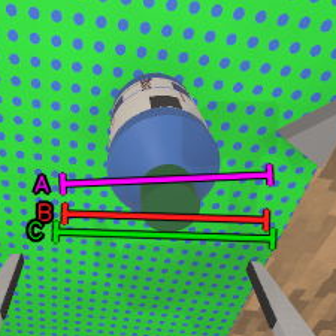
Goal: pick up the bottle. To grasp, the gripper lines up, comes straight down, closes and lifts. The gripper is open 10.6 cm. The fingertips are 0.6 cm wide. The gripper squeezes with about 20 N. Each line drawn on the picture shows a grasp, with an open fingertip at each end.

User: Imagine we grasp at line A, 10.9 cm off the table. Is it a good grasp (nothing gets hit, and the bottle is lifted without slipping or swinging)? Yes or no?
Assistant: Yes
